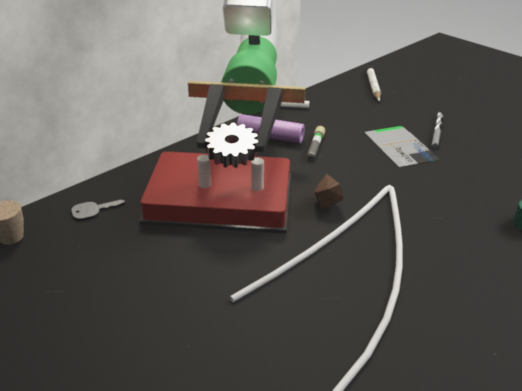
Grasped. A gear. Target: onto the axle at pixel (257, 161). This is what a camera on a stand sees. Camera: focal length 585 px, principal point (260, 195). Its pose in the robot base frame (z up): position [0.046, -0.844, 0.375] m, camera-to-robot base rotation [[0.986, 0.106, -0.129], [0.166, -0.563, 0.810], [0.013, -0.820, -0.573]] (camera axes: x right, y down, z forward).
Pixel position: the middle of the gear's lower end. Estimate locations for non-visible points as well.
(232, 151)
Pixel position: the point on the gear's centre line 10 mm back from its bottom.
(231, 143)
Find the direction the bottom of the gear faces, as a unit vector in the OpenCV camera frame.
[-0.02, 0.72, 0.70]
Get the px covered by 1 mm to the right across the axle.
1.0
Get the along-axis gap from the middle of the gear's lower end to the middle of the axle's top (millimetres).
12
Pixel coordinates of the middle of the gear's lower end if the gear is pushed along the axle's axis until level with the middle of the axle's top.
(232, 161)
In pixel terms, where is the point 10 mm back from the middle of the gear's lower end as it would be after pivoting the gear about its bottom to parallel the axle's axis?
(231, 142)
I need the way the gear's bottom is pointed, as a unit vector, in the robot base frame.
[-0.03, 0.16, -0.99]
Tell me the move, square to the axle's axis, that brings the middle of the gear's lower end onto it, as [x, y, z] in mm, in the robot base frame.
[23.8, 5.9, 0.0]
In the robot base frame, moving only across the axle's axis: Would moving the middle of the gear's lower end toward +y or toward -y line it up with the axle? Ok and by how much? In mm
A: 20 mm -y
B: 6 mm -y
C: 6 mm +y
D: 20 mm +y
C
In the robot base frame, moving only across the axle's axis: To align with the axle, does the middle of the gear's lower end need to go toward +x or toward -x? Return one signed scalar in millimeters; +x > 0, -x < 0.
24
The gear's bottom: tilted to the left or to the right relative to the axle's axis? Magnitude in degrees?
0°
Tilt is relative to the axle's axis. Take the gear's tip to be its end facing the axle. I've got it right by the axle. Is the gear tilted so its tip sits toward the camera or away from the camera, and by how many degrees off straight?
Tip away from the camera, 9°
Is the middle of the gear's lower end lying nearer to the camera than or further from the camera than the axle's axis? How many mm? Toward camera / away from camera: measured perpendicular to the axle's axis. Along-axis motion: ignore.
1 mm nearer
